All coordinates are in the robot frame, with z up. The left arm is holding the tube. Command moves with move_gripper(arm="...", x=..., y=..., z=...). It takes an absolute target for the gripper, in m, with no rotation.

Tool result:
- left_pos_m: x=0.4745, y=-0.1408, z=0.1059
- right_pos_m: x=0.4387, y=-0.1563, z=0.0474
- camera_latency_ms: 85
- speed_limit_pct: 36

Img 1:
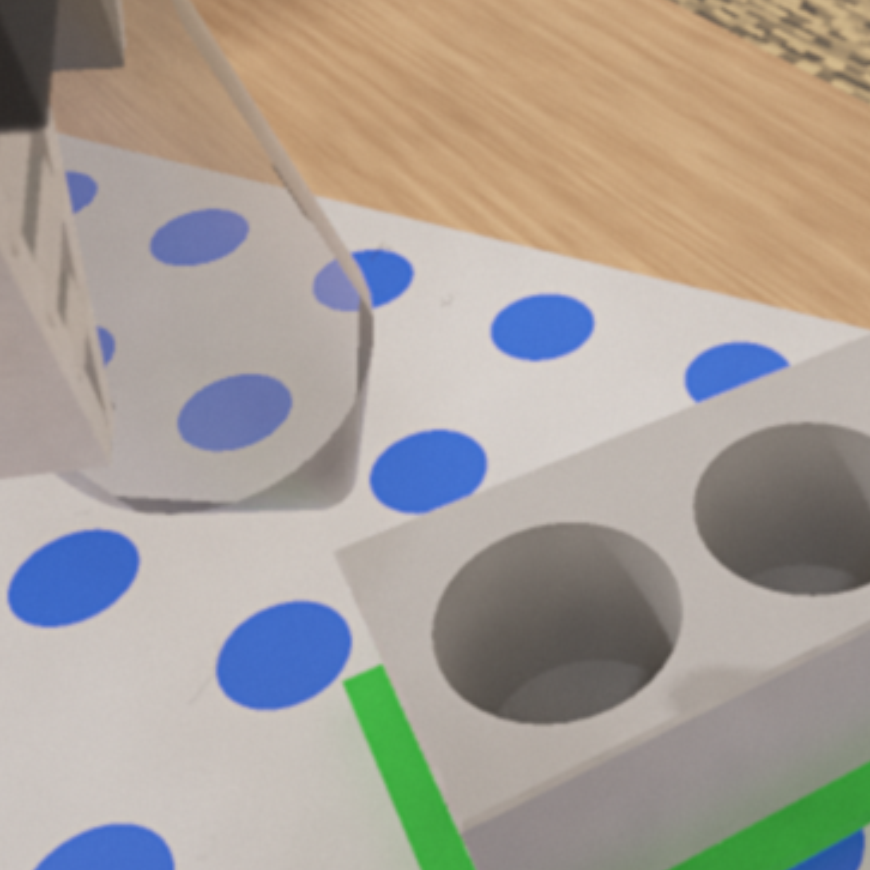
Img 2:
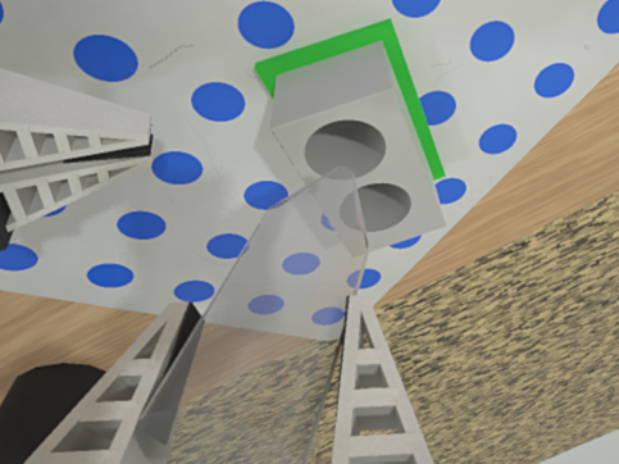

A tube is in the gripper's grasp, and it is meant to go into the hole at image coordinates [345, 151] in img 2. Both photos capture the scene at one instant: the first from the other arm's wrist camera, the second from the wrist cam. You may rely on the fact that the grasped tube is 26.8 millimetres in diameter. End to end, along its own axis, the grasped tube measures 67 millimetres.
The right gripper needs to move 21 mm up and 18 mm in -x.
move_gripper(arm="right", x=0.4207, y=-0.1563, z=0.0684)
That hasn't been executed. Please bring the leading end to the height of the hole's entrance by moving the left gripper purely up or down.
move_gripper(arm="left", x=0.4745, y=-0.1408, z=0.0763)
